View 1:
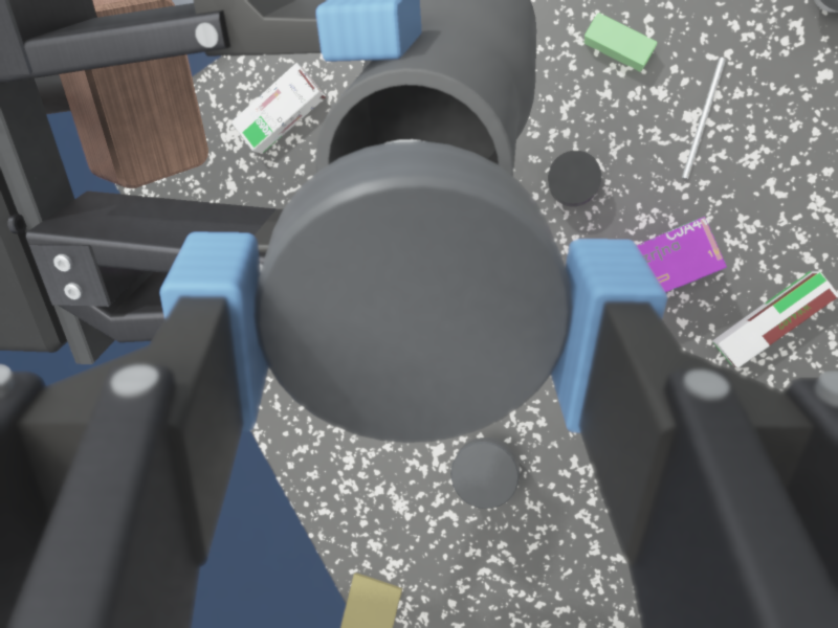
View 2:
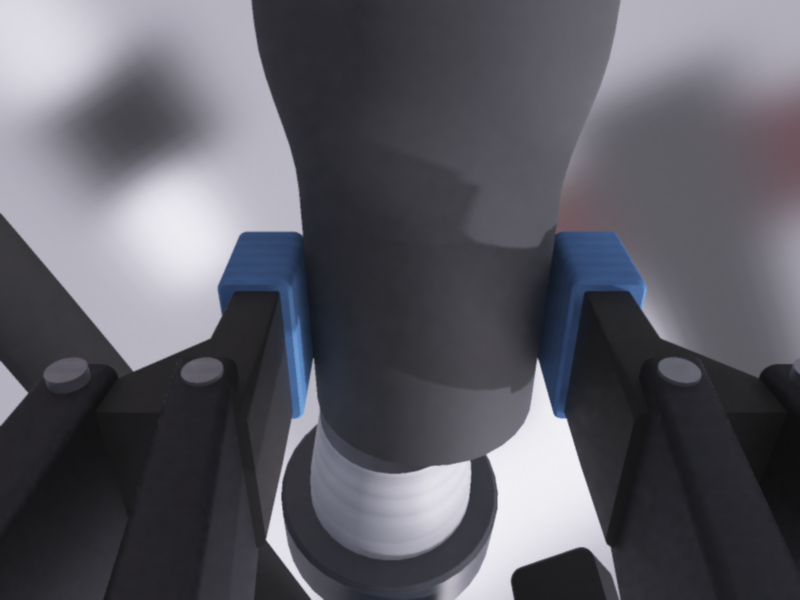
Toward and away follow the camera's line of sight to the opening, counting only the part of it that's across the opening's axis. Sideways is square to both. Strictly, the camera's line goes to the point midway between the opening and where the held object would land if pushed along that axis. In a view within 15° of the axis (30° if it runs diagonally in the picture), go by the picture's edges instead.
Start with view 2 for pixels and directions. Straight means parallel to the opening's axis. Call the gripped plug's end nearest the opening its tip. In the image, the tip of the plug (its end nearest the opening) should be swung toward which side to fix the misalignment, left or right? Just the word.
left

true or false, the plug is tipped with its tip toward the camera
true

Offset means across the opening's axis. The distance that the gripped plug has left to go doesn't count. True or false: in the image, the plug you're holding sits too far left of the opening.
True
